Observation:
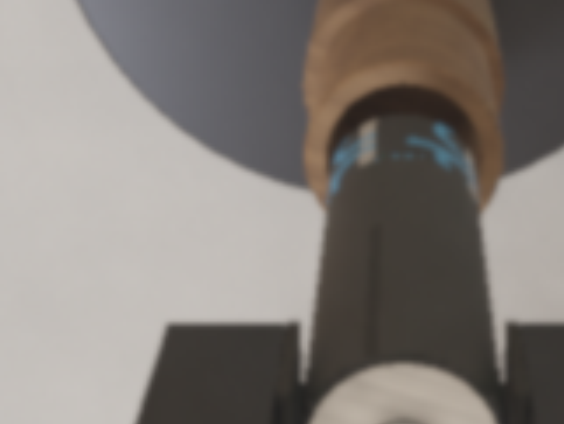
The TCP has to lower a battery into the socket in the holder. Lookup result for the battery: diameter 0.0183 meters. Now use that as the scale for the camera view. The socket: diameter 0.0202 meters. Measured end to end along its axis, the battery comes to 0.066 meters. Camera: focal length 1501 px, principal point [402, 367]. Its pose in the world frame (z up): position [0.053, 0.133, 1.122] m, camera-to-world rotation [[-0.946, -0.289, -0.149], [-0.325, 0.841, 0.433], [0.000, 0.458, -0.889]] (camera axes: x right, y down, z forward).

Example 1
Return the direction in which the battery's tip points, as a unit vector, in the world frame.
[0.00, 0.00, -1.00]
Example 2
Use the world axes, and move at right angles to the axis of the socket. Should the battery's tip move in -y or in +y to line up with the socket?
-y
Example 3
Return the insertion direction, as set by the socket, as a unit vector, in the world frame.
[0.00, 0.00, -1.00]
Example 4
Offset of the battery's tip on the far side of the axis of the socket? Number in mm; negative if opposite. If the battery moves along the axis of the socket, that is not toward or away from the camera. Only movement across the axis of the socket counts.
0.8
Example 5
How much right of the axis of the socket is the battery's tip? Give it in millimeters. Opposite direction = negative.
-0.1
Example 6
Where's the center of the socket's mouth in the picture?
[404, 160]
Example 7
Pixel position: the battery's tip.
[402, 184]
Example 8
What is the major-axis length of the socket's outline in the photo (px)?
157
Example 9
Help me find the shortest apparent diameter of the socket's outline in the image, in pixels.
149
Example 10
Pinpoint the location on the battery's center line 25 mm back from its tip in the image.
[402, 264]
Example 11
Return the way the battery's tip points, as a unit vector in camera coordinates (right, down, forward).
[0.00, -0.46, 0.89]
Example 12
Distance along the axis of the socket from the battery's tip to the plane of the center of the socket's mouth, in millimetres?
6.9 mm
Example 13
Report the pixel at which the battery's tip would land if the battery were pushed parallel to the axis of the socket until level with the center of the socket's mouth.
[402, 165]
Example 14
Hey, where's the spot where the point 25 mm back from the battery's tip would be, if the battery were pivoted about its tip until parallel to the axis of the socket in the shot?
[402, 264]
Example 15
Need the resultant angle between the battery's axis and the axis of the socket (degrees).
0
